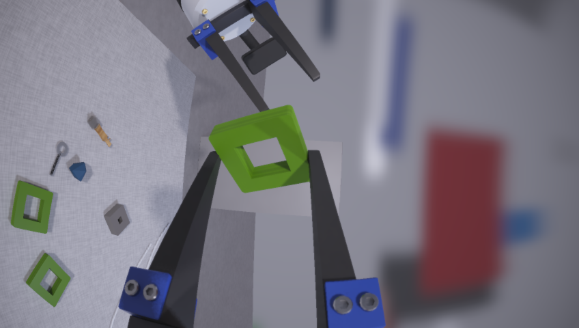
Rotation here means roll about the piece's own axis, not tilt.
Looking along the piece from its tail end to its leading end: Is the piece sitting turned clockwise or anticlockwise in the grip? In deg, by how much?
anticlockwise, 17 degrees
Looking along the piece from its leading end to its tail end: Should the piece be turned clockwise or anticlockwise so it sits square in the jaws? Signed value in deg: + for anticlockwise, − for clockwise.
+17
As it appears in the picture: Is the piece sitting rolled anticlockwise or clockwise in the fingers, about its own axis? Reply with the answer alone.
anticlockwise
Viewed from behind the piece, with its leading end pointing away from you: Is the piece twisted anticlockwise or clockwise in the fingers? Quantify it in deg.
anticlockwise, 17 degrees
